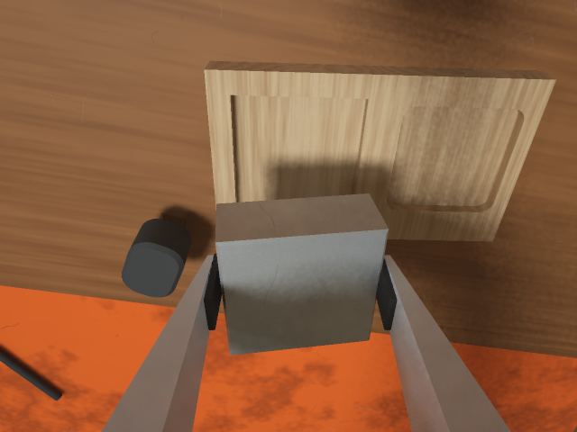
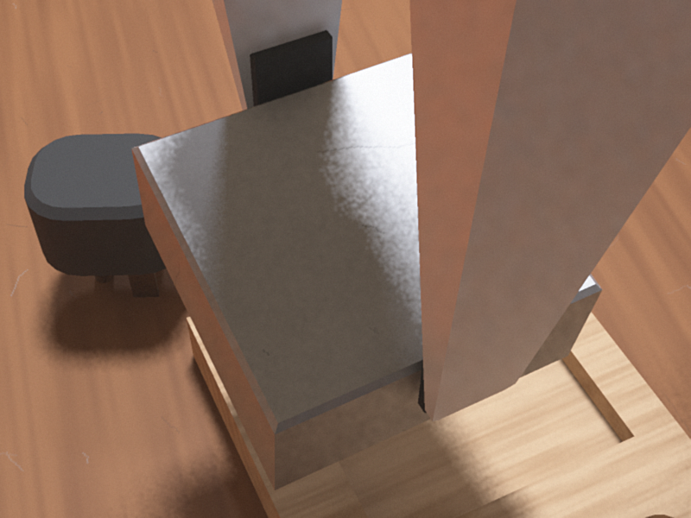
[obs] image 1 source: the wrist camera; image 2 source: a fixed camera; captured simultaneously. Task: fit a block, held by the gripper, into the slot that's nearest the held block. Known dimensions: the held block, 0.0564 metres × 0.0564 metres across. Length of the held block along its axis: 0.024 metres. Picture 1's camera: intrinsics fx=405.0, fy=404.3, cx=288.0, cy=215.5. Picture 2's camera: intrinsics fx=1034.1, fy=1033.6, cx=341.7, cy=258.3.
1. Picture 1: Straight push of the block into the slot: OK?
Not yet. Swing the block's tail end 7° left, pivoting on its leading end. Shift the block 2.5 mm right and 22.5 mm closer to the camera. Then push it straight in.
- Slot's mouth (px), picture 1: (296, 159)
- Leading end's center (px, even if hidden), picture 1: (293, 255)
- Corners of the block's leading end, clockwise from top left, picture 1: (219, 204), (365, 194), (352, 296), (231, 308)
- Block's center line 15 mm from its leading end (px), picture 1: (298, 281)
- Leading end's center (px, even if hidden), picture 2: (350, 291)
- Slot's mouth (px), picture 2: (443, 379)
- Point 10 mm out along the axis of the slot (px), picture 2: (448, 353)
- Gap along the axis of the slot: 42.2 mm
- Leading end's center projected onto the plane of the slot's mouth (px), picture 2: (347, 413)
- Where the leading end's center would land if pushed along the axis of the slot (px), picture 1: (292, 200)

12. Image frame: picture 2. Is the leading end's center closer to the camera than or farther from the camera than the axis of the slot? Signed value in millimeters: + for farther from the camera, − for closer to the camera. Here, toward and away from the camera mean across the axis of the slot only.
-10.9

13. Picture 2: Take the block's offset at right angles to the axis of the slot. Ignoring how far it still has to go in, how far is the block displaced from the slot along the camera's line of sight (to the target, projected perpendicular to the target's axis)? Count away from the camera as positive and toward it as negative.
-10.9 mm
